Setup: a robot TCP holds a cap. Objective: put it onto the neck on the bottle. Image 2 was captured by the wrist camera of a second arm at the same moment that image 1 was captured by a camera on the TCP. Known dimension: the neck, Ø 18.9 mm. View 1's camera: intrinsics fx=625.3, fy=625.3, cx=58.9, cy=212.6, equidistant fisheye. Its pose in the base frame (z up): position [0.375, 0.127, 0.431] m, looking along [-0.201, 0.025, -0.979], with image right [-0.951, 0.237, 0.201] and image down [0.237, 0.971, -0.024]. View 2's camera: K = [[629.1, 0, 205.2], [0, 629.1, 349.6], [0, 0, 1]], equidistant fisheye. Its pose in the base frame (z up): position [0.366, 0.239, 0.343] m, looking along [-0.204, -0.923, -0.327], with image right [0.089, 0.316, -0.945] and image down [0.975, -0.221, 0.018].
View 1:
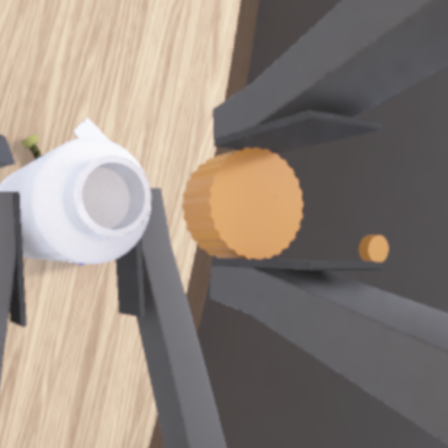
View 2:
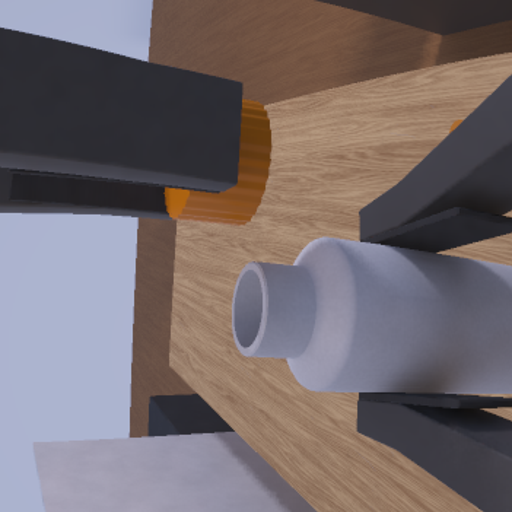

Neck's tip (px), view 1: [114, 195]
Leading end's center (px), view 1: [228, 206]
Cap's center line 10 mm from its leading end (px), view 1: [249, 204]
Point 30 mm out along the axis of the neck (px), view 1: [170, 183]
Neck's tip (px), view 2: [247, 308]
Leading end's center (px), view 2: [246, 163]
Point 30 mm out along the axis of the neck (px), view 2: [95, 298]
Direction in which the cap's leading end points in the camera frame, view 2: [0.95, 0.04, 0.30]
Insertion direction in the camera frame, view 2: [0.95, 0.04, 0.30]
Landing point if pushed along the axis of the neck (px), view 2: [257, 165]
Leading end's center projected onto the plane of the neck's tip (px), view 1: [223, 207]
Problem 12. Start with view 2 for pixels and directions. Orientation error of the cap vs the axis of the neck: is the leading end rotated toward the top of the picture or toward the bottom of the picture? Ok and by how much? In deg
Up, 1 degree
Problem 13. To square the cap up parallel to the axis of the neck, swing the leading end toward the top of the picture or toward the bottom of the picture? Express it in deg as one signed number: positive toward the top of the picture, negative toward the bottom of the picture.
-1
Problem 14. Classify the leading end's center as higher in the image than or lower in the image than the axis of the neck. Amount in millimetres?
Higher, 28.6 mm
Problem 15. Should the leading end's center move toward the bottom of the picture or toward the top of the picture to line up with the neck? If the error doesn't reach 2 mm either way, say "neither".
Down
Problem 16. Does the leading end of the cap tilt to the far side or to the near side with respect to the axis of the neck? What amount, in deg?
0 degrees
